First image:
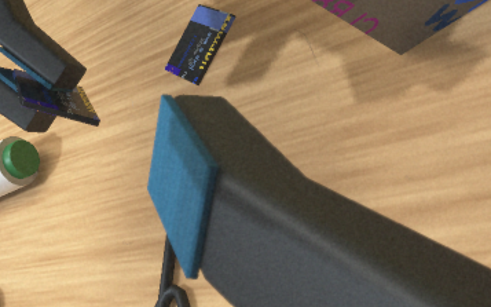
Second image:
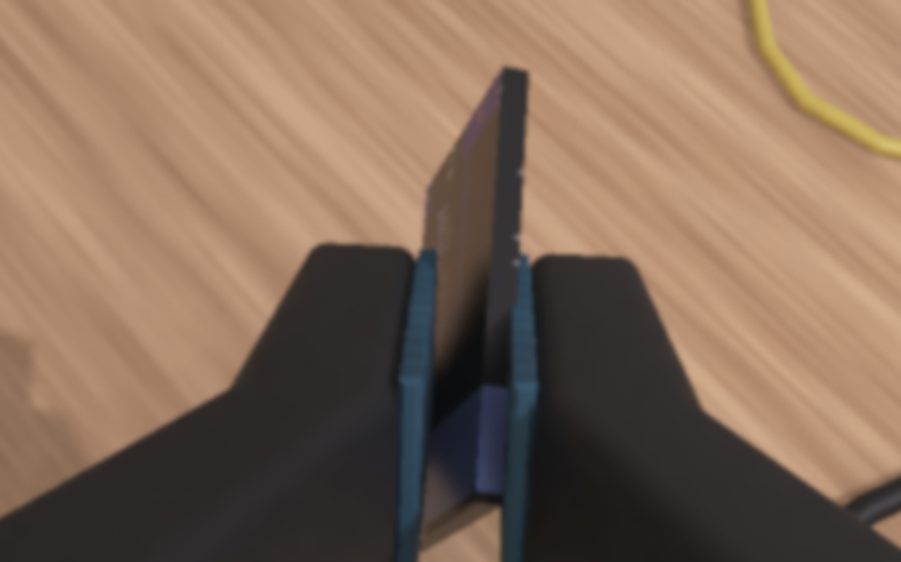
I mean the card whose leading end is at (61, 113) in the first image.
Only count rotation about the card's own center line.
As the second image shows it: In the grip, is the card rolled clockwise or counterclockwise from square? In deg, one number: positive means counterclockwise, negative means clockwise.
-14
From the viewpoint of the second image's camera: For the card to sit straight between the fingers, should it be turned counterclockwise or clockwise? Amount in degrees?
Counterclockwise, 14°
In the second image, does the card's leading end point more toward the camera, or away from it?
Away
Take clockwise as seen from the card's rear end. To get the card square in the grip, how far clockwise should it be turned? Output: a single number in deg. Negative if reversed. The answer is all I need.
-14
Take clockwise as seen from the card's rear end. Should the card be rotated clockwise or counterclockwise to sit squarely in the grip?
Counterclockwise
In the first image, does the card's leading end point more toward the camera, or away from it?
Toward
